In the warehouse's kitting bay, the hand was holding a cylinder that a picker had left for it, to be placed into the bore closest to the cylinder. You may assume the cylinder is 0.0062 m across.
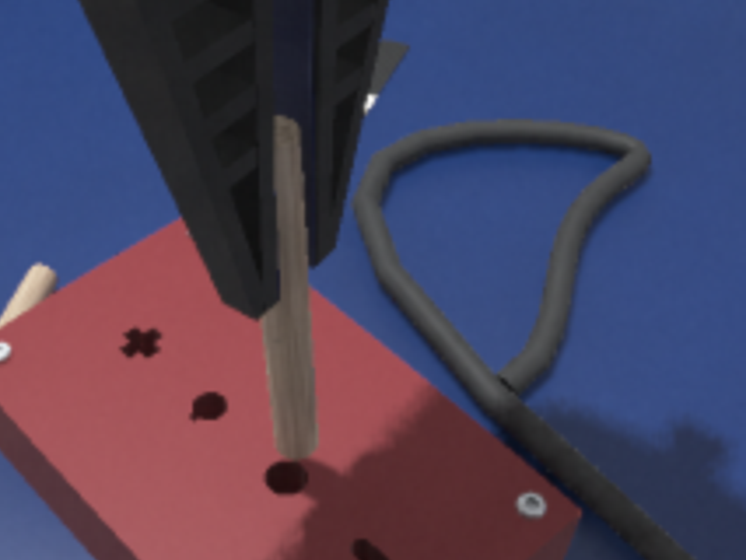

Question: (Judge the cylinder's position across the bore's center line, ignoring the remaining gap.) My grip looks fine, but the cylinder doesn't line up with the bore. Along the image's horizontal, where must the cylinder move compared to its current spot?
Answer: To the left of it.

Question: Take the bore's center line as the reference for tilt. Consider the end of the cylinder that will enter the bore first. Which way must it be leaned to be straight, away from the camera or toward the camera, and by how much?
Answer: Away from the camera, 2.0°

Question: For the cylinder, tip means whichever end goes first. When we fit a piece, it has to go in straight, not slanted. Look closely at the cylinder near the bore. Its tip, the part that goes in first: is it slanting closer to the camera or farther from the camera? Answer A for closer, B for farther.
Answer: A

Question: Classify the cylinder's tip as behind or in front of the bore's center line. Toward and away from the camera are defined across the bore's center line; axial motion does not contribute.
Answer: behind

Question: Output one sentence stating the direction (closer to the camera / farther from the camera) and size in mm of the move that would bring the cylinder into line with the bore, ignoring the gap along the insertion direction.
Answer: Move it 1 mm closer to the camera.

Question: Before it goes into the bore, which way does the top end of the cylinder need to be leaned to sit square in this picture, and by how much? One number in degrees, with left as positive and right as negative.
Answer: -2.2°

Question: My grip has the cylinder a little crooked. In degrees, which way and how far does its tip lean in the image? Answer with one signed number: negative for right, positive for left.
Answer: -2.2°

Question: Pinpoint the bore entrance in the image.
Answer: (286, 477)

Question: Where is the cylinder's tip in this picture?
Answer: (296, 442)

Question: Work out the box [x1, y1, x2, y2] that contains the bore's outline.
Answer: [264, 459, 308, 496]

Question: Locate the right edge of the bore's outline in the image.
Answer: (308, 476)

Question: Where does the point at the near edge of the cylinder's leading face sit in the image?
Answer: (297, 459)

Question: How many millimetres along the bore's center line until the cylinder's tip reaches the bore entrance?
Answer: 7 mm

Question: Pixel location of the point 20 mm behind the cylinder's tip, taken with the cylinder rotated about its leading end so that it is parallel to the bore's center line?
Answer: (294, 348)

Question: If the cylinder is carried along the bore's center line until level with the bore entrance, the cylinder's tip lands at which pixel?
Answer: (297, 469)

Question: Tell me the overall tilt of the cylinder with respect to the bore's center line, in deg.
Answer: 2.9
